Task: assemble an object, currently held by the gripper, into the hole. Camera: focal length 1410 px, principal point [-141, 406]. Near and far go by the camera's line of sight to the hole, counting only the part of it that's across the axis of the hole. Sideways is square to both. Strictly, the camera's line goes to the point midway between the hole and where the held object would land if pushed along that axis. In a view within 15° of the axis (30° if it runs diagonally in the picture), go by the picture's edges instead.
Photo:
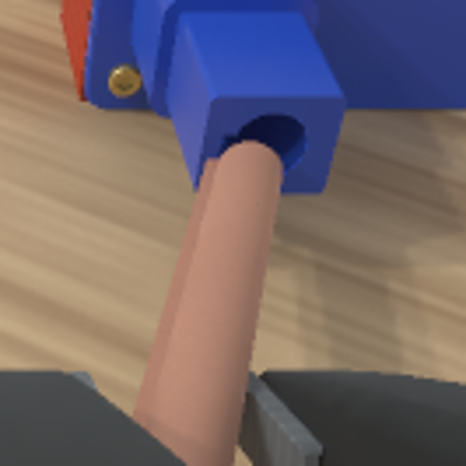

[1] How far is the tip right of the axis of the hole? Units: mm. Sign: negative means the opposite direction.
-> -3
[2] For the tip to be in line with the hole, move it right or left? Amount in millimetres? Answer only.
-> right, 3 mm
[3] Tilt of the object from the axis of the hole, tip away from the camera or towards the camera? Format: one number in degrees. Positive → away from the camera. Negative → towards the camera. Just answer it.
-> 17
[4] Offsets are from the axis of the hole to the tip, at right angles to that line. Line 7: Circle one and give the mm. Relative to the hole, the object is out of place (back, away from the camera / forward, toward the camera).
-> Back, away from the camera, 1 mm
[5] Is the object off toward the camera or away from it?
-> away
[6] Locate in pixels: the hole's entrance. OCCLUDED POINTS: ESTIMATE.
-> [268, 147]
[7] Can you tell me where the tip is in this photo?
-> [248, 172]
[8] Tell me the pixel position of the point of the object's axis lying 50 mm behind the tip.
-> [203, 378]
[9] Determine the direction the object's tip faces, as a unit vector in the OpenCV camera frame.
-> [0.30, -0.50, 0.81]
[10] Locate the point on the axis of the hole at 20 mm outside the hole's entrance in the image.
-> [308, 244]
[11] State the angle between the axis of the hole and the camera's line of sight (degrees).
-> 35°
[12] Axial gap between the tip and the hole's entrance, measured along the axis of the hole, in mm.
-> 2 mm
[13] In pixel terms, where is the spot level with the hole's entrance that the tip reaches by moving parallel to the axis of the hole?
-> [245, 164]
